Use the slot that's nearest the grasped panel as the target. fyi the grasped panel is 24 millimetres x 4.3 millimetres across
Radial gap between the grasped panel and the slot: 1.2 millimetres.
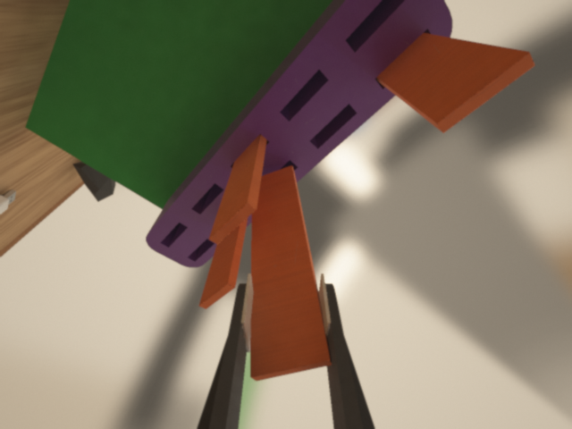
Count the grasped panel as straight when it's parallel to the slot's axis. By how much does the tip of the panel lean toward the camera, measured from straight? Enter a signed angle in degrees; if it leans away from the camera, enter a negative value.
4.3°
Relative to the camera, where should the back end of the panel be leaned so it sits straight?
Toward the camera
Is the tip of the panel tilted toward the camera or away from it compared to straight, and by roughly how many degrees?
Toward the camera, 4.3°
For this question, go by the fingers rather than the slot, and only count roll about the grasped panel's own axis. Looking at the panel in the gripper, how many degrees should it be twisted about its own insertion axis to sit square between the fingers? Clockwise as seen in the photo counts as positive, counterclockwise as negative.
19.3°
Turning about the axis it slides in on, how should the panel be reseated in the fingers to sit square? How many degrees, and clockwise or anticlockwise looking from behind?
19.3 degrees clockwise
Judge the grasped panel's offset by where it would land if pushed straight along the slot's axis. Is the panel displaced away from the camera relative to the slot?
No
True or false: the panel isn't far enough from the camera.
True
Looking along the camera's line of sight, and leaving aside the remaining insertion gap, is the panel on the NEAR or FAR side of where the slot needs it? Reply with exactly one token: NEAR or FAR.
NEAR
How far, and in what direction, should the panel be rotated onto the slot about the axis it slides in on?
26.9 degrees counterclockwise
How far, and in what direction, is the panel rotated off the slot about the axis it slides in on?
26.9 degrees clockwise
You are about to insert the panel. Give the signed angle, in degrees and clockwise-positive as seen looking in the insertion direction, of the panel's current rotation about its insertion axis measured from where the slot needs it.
+26.9°
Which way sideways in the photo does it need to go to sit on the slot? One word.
right
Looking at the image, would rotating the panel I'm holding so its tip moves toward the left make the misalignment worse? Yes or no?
Yes
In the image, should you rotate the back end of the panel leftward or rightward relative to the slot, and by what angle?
Leftward, 5.5°
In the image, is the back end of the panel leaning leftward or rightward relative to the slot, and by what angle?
Rightward, 5.5°
